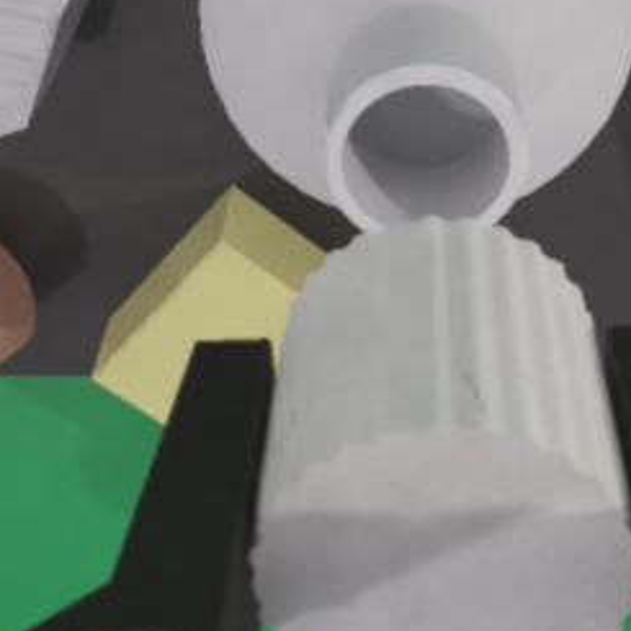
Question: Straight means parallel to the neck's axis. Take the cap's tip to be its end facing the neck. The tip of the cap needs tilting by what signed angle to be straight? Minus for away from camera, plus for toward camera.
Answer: +2°
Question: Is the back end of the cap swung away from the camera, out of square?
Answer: No
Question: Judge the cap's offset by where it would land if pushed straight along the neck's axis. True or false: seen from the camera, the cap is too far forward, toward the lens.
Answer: True
